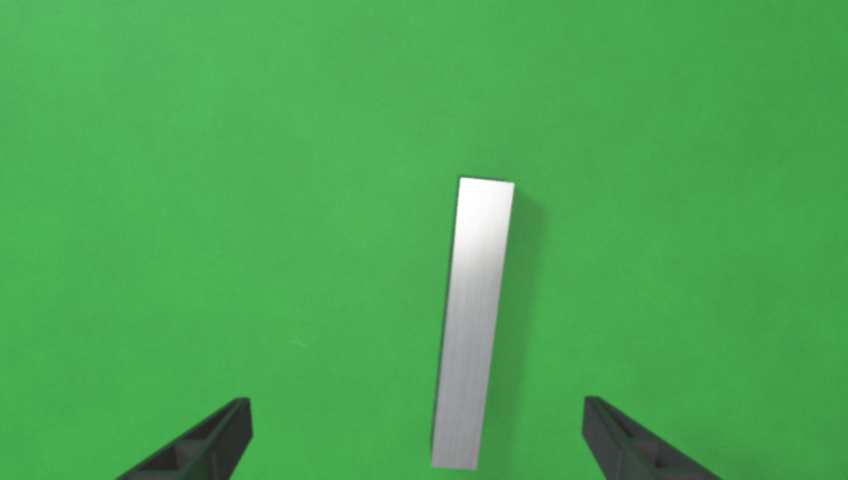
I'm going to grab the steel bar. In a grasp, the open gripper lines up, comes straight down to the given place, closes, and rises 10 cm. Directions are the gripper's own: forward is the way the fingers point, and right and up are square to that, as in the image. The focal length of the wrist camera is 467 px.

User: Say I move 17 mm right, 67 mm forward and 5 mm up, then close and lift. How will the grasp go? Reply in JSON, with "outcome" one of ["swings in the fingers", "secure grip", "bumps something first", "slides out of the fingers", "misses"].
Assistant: {"outcome": "secure grip"}

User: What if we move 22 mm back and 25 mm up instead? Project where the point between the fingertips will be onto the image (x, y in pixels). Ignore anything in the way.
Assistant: (418, 378)

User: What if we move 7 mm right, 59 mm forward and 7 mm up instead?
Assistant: (434, 321)
